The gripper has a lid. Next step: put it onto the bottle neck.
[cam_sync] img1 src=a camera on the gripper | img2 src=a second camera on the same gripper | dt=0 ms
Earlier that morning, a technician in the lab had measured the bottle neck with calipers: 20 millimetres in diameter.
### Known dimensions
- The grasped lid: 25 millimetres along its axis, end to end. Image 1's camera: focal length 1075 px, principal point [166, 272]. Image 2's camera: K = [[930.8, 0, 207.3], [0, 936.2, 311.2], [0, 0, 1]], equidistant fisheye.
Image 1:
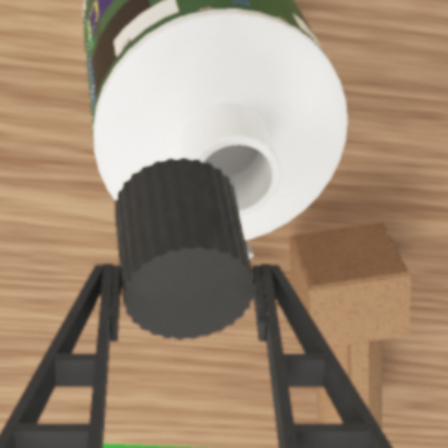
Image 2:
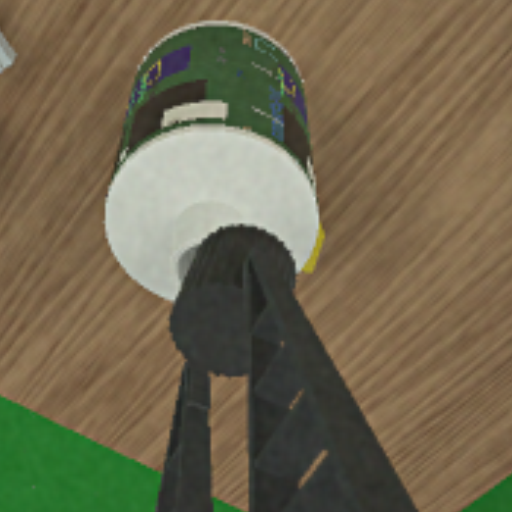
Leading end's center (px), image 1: [175, 204]
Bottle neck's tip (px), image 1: [235, 178]
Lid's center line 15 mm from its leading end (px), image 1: [183, 257]
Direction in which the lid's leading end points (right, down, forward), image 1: [-0.10, -0.71, 0.70]
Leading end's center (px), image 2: [245, 269]
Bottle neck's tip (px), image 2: [208, 269]
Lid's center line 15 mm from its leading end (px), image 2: [233, 305]
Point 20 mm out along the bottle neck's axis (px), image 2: [205, 321]
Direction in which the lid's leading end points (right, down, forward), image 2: [0.21, -0.56, 0.80]
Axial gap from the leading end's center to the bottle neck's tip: 0.0150 m
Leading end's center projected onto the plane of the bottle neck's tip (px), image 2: [245, 232]
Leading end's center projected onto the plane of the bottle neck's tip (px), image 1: [167, 169]

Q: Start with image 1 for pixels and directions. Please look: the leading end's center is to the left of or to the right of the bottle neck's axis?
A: Left

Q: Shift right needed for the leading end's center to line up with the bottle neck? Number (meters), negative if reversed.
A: 0.0133

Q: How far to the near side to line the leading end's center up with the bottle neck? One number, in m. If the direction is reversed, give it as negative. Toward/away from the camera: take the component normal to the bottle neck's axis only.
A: -0.0065

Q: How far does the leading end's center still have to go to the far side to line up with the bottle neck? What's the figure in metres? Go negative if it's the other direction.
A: 0.0065

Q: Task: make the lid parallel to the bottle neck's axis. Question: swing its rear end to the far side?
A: No

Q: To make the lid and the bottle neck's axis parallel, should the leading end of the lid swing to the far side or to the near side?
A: Far side
